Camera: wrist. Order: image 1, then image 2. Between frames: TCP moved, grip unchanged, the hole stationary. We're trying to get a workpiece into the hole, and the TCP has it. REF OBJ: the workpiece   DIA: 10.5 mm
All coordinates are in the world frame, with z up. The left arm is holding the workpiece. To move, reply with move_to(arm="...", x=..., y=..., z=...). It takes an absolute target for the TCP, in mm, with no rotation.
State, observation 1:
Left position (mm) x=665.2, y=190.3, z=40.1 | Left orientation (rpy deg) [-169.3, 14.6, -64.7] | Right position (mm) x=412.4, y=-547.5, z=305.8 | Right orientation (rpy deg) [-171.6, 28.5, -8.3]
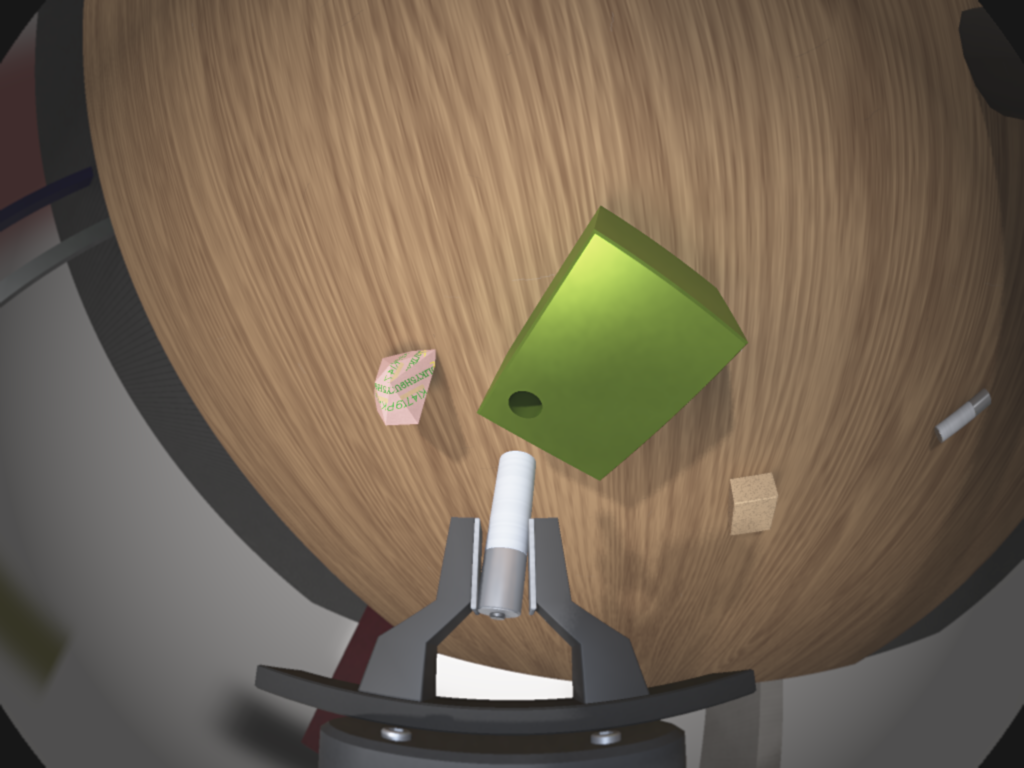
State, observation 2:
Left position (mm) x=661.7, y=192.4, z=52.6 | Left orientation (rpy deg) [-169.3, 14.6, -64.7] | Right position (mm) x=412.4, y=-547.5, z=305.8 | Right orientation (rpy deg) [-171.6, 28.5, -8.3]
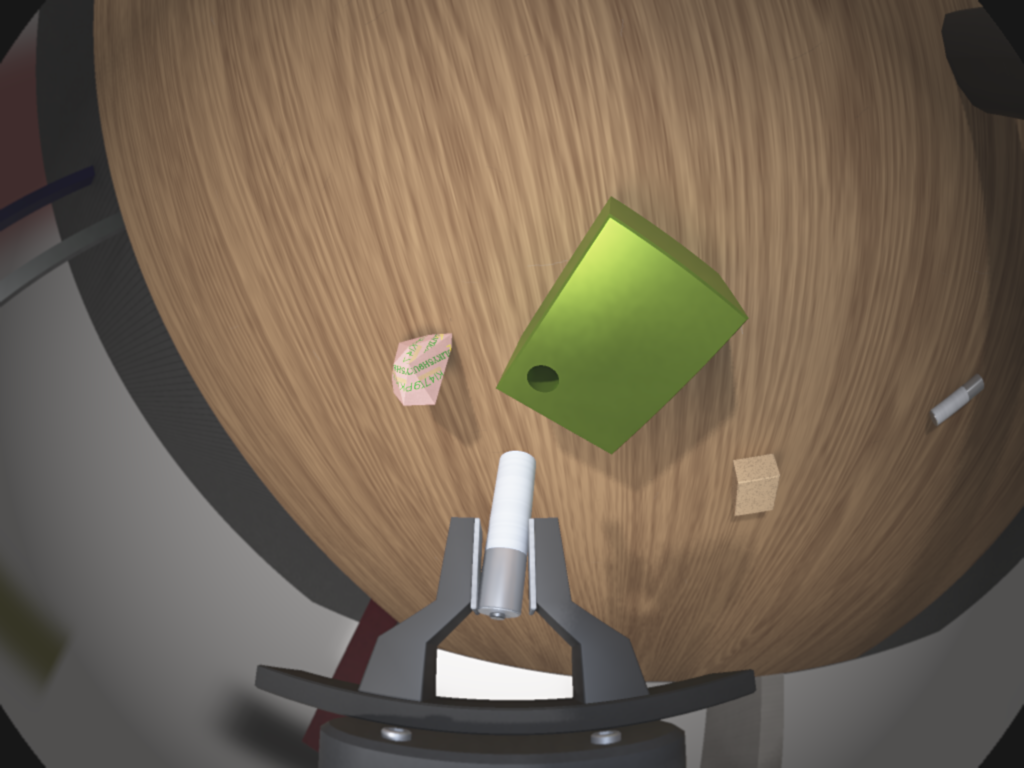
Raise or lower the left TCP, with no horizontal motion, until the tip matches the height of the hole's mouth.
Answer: move_to(arm="left", x=661.7, y=192.4, z=18.3)
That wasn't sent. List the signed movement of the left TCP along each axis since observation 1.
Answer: x=-3.5, y=2.1, z=12.5
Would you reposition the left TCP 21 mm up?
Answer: move_to(arm="left", x=661.7, y=192.4, z=73.6)
